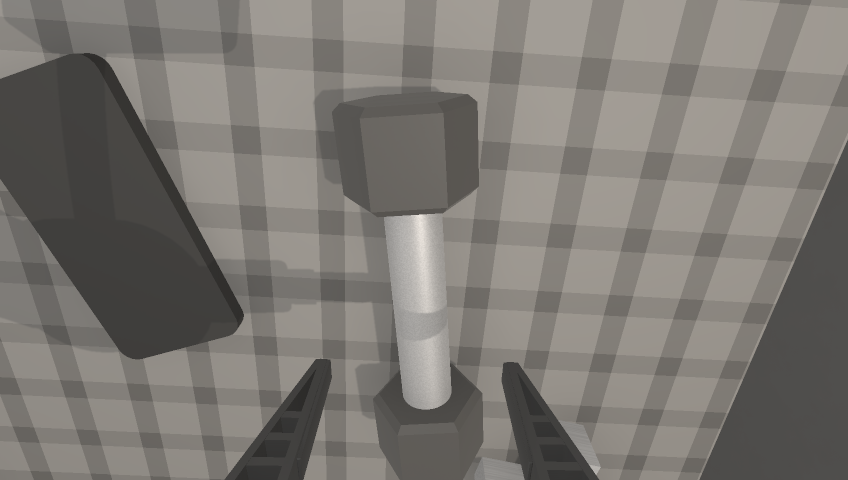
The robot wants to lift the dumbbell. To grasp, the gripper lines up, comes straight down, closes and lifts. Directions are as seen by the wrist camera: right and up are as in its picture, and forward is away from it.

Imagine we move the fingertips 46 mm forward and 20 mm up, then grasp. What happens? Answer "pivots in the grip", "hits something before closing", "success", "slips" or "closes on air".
success

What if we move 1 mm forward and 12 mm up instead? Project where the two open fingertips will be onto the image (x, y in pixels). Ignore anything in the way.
(330, 335) and (500, 338)

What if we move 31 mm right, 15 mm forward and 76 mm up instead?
(418, 164) and (574, 168)
